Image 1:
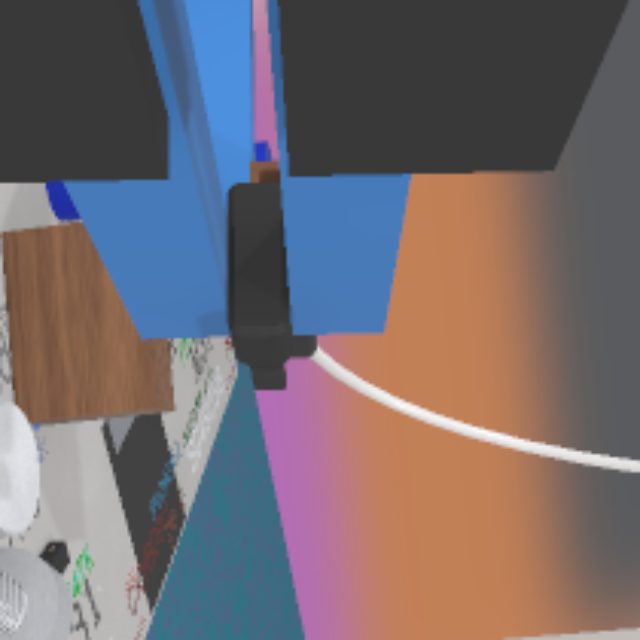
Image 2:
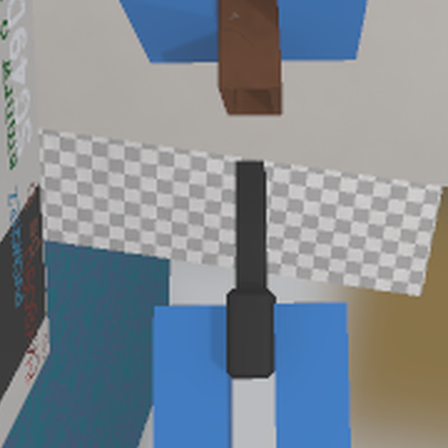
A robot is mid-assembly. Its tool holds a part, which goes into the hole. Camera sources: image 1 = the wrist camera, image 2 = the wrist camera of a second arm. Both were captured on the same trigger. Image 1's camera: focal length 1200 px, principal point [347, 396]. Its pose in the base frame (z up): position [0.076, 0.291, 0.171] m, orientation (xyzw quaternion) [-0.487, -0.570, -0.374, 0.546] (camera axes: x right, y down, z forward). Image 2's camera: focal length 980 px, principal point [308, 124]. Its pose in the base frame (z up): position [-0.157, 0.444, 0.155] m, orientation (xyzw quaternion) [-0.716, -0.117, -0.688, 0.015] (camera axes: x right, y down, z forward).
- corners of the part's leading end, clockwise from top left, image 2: [234, 160], [263, 160], [266, 172], [239, 173]
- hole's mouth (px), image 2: [252, 102]
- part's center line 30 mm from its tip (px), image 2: [252, 335]
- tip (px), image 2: [250, 166]
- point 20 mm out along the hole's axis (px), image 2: [253, 228]
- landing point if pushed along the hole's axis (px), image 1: [271, 355]
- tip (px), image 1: [269, 342]

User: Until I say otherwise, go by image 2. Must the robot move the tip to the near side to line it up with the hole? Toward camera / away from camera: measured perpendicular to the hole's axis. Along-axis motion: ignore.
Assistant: yes

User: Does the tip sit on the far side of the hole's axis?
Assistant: yes
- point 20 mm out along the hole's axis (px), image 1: [272, 165]
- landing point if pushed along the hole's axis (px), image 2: [250, 130]

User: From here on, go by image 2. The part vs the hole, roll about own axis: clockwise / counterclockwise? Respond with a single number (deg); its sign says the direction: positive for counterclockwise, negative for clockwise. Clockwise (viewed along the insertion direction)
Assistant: 0.0

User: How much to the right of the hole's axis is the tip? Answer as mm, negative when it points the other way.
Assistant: -0.3

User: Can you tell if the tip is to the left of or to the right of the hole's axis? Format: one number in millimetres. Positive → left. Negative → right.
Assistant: 0.3
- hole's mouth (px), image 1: [277, 218]
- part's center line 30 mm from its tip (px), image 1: [260, 273]
